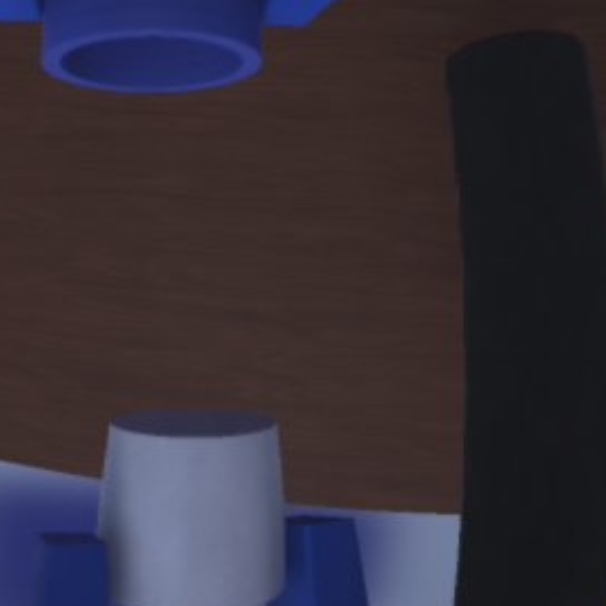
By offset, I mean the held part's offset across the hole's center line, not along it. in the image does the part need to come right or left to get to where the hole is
left

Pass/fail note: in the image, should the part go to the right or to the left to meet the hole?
To the left

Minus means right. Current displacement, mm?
-6.5 mm
